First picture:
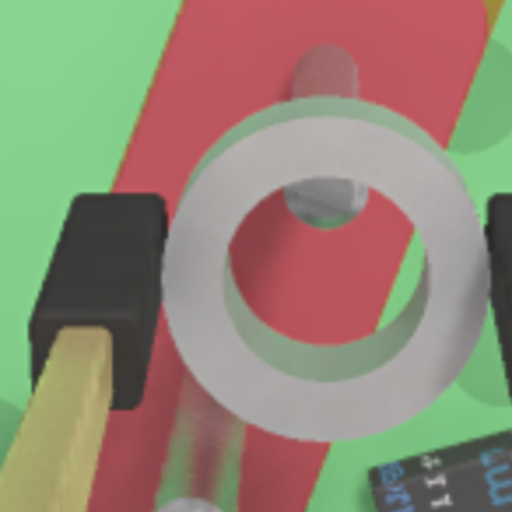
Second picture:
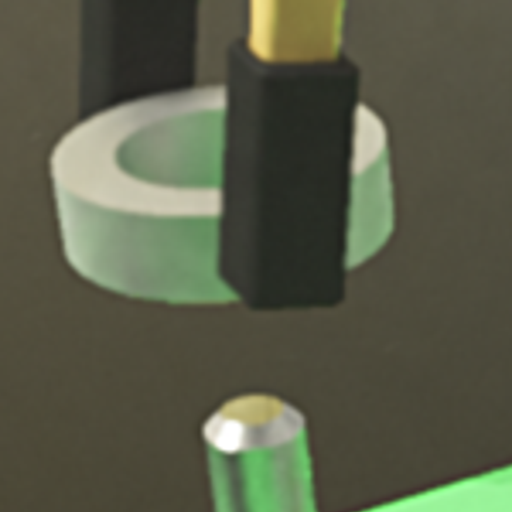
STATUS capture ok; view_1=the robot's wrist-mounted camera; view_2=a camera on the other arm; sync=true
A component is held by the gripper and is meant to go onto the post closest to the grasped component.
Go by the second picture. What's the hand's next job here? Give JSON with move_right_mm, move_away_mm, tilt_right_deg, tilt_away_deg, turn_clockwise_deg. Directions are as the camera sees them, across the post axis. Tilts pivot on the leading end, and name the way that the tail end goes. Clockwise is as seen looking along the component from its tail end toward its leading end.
{"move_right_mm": -0.2, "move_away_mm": -0.1, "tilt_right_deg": 0, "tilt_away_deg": 0, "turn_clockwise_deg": 0}
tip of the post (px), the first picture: [326, 191]
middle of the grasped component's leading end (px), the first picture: [326, 249]
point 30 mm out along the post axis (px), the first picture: [326, 287]
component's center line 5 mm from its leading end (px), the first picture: [326, 266]
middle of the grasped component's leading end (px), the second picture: [230, 233]
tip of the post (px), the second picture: [252, 410]
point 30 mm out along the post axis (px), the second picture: [213, 120]
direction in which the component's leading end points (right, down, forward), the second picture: [0.03, 0.82, 0.57]
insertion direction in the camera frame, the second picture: [0.03, 0.82, 0.57]
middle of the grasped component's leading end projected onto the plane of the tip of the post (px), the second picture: [254, 410]
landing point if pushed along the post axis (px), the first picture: [326, 193]
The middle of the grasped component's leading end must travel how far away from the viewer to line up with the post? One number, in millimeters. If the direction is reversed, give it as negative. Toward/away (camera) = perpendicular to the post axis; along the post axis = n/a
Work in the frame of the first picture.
-0.2
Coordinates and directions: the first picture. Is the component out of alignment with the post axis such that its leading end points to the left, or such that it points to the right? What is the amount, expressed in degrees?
0°
